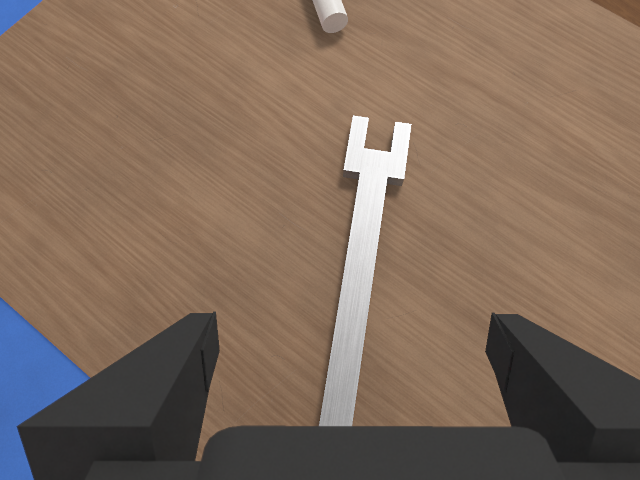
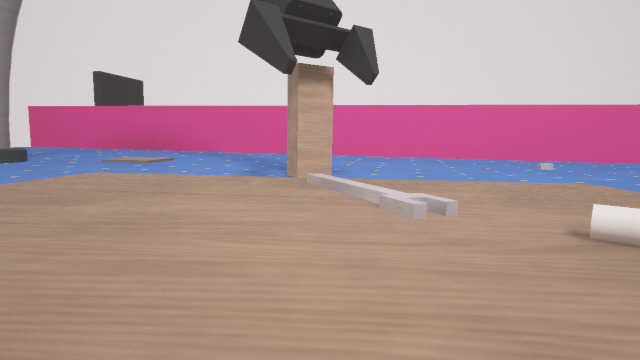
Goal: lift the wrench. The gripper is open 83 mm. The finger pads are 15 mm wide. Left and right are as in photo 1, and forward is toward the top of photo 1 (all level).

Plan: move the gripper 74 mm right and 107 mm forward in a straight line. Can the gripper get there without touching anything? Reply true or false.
true
